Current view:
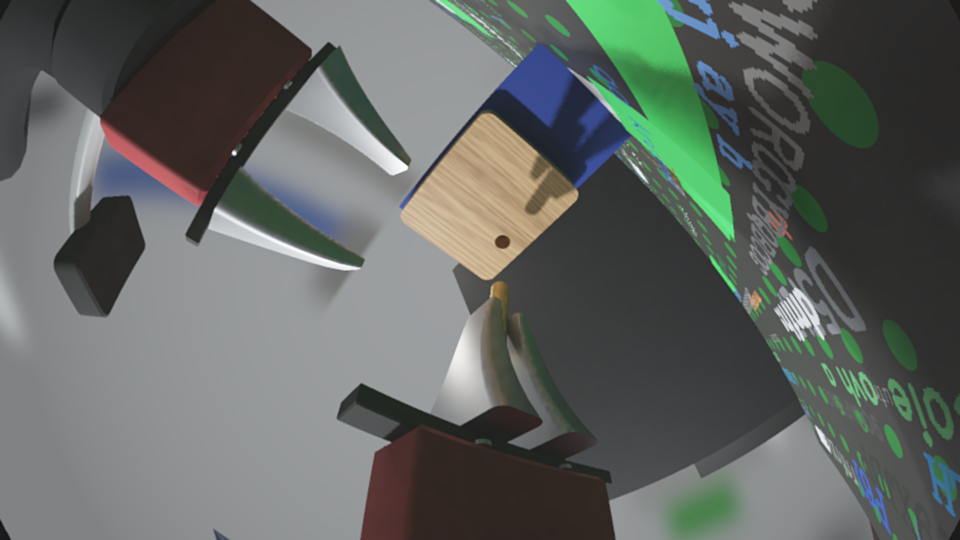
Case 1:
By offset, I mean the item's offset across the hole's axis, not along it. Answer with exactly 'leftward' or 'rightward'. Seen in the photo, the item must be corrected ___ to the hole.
rightward
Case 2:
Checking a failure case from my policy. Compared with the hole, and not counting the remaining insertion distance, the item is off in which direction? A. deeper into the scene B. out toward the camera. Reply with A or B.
A
